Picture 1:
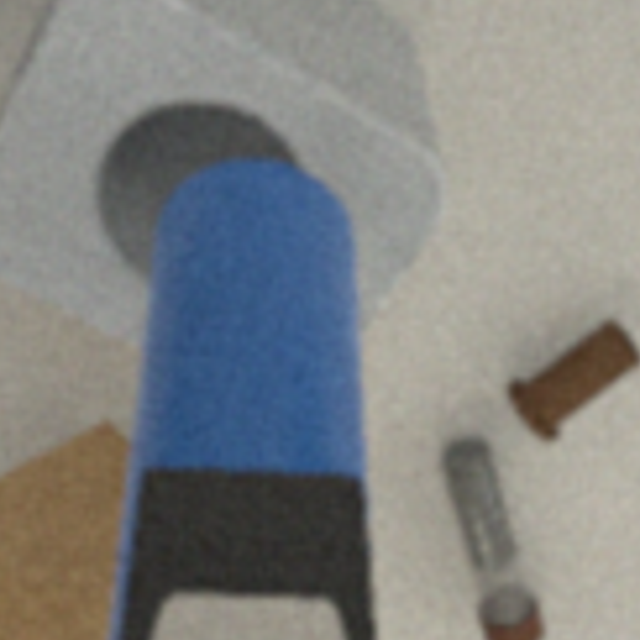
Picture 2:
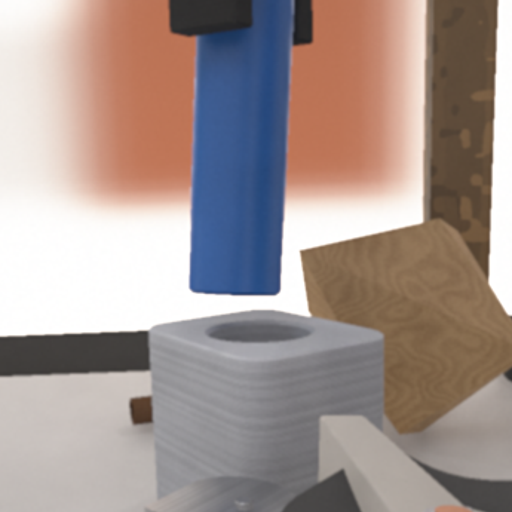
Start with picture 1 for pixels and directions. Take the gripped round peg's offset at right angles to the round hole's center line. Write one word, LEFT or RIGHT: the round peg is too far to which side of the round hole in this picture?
RIGHT
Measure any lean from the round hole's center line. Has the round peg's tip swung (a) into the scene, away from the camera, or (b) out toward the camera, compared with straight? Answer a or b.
b
